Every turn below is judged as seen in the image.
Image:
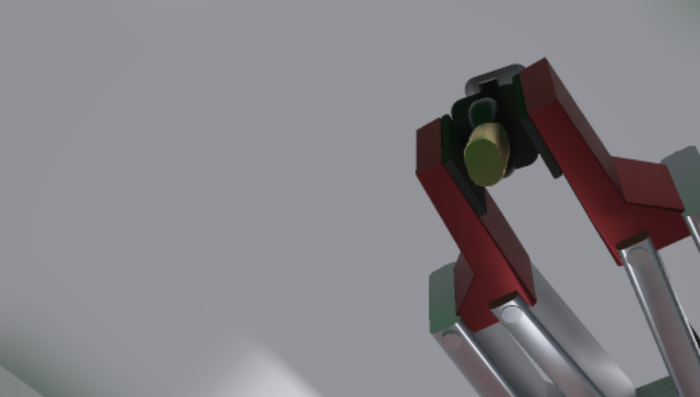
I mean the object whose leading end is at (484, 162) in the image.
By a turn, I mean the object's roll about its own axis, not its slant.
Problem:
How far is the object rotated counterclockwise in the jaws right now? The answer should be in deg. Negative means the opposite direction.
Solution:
-12
